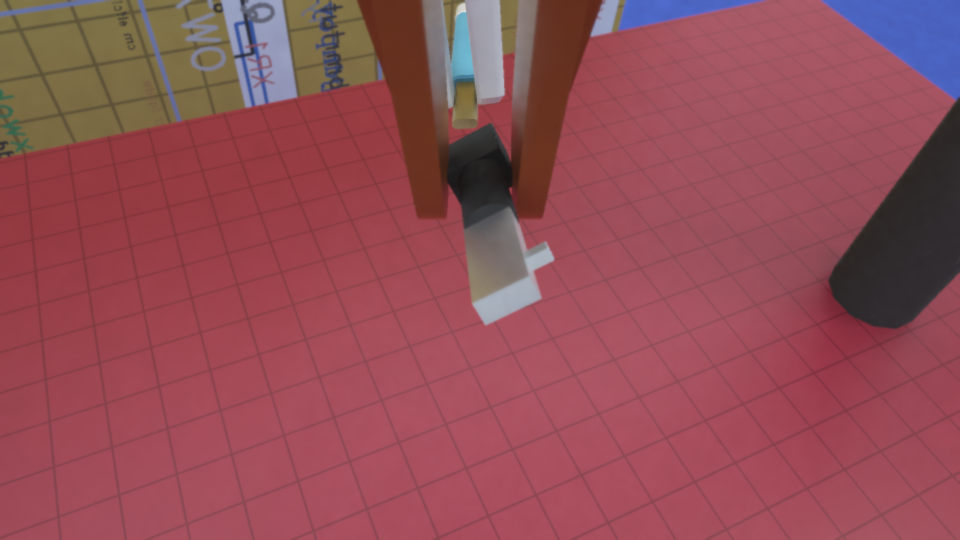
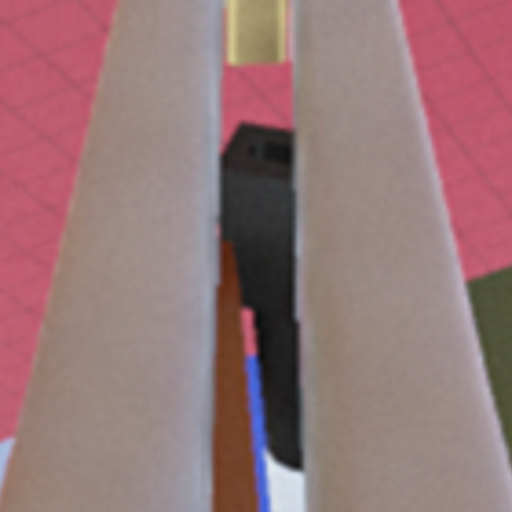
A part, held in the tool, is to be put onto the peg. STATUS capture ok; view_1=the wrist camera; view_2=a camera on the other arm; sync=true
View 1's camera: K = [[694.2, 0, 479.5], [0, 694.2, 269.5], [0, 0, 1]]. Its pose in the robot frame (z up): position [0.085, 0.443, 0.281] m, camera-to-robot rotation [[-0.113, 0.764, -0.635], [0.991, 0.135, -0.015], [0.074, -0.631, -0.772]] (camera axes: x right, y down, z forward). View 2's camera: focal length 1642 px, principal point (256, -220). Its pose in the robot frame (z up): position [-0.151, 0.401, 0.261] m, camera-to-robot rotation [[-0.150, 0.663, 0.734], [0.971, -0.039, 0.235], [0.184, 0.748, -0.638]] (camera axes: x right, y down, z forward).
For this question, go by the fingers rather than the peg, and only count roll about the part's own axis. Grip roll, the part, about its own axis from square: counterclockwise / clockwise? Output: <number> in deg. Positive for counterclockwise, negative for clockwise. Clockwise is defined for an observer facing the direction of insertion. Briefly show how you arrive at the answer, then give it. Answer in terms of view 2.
Across its leading end, its midline runs from (225, 143) to (335, 163)
Square in the fingers, that would run from (221, 161) to (338, 144)
So it's rolled about 27° counterclockwise
Final answer: 27

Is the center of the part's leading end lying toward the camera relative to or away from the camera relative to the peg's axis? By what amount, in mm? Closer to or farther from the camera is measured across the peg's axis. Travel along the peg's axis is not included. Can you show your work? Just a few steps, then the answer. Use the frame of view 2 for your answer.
View 2: leading end at (279, 153), peg at (255, 56)
View 1: leading end at (475, 151), peg at (464, 123)
Let g be the gap along the axis, d the offset away from view 2's camera, and s the offset to the right in view 2
s ≈ 2.3 mm
In view 2 it looks 8.7 mm out along the axis: 0.74 g - 0.68 d + 0.01 s = 8.7
In view 1 it looks 5.1 mm out along the axis: 0.39 g + 0.91 d - 0.17 s = 5.1
Solving: g = 12.4 mm, d = 0.7 mm
Final answer: Away, 0.7 mm

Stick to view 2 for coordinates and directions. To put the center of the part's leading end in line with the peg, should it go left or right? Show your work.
Leading end at (279, 153), peg at (255, 56)
Gap along the axis ≈ 12.5 mm
Pushed straight on, it lands at (281, 50)
Its miss has a component of 25.8 px right
Scale that way ≈ 11.47 px/mm
Offset = 25.8 / 11.47 = 2.2 mm
Final answer: Left

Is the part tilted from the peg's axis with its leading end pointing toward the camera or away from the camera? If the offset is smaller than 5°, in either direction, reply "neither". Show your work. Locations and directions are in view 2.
Leading end at (279, 153)
20 mm back along its center line: (294, 316)
If it were straight, that would be at (276, 298)
The difference has a component of 19.2 px toward the camera
At about 8.34 px/mm, that's 19.2 / 8.34 = 2.3 mm
Its rear end leans asin(2.3 / 20) = 7° that way, so its leading end points away from the camera
Final answer: Away

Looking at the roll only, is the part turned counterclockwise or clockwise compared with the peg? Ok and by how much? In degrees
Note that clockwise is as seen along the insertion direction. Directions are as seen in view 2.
Counterclockwise, 24°

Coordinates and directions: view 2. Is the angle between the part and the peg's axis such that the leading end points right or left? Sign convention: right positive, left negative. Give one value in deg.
-5

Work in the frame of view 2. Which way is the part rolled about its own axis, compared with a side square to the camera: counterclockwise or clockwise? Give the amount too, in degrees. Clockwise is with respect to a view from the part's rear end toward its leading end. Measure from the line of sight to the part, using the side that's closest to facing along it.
Counterclockwise, 23°
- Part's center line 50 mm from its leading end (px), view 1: (500, 267)
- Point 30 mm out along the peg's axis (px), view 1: (461, 191)
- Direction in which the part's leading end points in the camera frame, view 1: [-0.07, -0.46, 0.89]
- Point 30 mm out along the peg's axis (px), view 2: (253, 287)
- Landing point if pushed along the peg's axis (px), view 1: (475, 125)
